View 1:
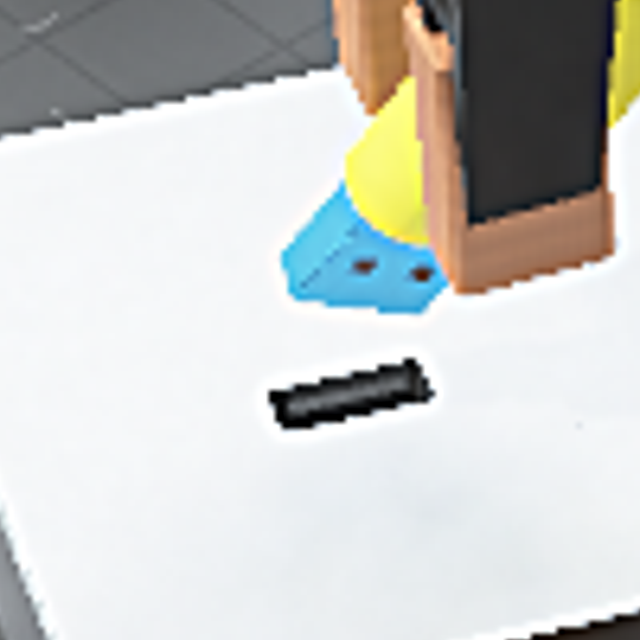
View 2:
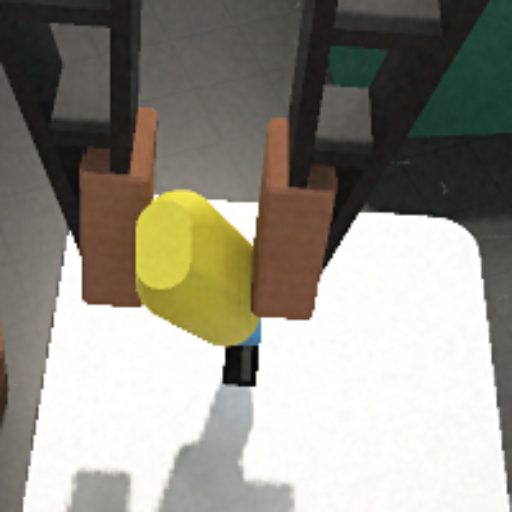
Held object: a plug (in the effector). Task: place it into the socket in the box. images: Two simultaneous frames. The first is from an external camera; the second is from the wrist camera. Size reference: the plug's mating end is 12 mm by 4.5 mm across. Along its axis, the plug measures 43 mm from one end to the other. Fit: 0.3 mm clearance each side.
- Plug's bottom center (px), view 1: [349, 287]
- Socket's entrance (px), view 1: [350, 395]
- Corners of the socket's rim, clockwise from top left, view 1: [263, 391], [417, 357], [438, 399], [283, 435]
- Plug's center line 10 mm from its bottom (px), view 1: [413, 213]
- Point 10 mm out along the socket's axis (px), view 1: [348, 301]
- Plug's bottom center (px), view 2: [245, 303]
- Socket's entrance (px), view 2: [241, 349]
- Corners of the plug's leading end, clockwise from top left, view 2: [230, 263], [260, 261], [260, 345], [230, 346]
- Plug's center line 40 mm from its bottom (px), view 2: [169, 249]
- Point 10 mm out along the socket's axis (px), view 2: [246, 311]
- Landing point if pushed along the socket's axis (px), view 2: [239, 349]
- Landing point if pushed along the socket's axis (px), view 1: [352, 398]
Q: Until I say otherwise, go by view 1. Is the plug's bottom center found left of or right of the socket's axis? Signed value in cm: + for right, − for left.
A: 0.01
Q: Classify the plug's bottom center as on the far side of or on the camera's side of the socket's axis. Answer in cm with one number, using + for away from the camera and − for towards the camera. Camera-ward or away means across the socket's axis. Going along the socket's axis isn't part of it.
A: -0.03
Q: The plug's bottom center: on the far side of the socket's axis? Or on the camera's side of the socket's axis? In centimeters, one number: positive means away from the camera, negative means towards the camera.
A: -0.03
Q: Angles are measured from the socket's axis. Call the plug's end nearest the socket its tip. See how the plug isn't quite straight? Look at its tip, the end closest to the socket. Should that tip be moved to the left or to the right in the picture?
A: Right
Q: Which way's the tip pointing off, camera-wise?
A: Away from the camera.
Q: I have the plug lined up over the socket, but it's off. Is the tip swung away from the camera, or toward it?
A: Away from the camera.
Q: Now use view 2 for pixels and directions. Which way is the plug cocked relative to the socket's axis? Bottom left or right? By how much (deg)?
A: Right, 13°
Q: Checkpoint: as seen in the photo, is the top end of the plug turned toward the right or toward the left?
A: left
